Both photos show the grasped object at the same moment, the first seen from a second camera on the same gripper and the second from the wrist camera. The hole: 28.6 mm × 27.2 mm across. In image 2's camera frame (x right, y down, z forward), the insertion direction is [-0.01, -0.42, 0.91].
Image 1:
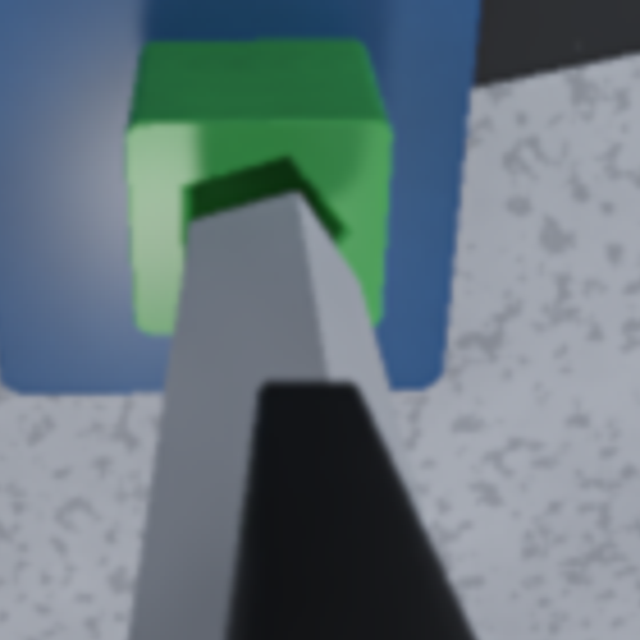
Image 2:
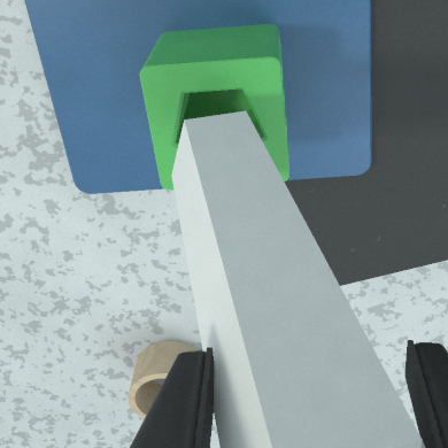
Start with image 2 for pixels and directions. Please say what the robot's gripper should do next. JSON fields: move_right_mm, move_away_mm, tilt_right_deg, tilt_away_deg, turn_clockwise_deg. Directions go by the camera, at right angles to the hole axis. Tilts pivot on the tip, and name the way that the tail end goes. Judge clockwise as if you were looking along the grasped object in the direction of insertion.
{"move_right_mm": -1.5, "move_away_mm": -0.1, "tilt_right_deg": -14, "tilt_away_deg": 5, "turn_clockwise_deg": -2}
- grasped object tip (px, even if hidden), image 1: (264, 275)
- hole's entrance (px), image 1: (258, 232)
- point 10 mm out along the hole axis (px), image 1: (260, 267)
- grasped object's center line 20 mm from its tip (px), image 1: (267, 328)
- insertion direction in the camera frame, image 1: [-0.01, -0.42, 0.91]
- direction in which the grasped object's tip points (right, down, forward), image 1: [0.01, -0.18, 0.98]
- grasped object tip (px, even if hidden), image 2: (218, 151)
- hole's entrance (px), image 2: (217, 127)
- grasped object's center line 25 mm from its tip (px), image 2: (234, 196)
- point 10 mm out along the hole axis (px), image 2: (214, 143)
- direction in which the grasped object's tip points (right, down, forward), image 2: [-0.25, -0.37, 0.89]
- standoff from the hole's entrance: 14.2 mm
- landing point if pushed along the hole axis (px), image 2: (222, 128)
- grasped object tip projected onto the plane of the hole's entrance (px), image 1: (261, 226)

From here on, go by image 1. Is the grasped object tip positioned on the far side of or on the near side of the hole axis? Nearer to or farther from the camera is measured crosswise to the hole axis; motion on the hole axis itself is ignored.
near side
